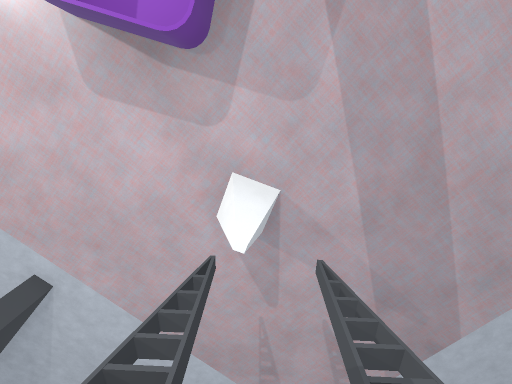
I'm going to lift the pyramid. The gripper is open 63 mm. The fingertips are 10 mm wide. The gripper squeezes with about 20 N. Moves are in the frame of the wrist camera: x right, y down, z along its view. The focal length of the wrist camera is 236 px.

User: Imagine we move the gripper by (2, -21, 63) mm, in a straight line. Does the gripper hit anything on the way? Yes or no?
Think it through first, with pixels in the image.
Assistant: Path of the gripper's tip: (265, 264) to (264, 218)
Height above the table: 88 mm to 21 mm
After 40 mm, a finger hits the pyramid at (225, 233).
Answer: Yes

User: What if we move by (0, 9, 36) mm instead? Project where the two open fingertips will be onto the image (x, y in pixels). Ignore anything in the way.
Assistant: (223, 259) and (304, 262)
